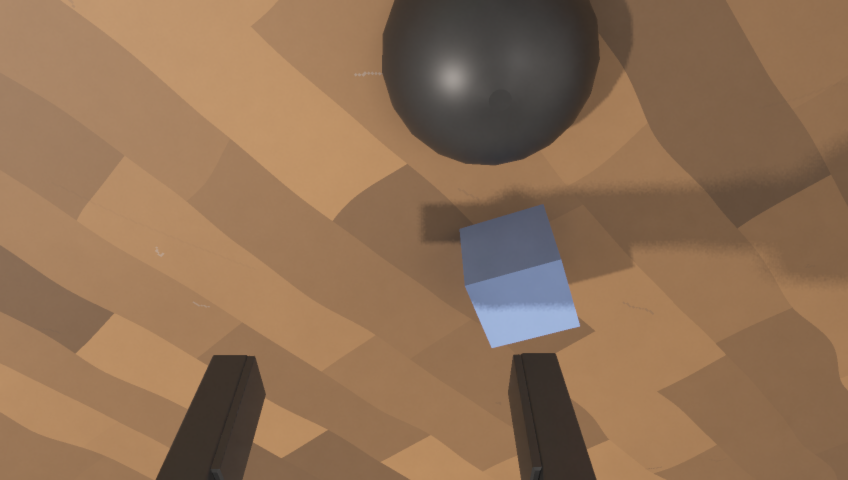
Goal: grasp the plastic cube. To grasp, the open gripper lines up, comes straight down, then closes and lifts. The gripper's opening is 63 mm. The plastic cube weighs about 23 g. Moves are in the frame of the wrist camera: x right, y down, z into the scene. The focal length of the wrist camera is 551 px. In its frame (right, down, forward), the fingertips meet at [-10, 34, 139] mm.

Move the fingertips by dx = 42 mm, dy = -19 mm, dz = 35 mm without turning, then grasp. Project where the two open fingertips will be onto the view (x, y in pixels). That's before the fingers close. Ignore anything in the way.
[427, 286] and [626, 285]

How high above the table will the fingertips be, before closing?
25 mm

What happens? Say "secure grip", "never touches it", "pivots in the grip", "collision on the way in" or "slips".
secure grip
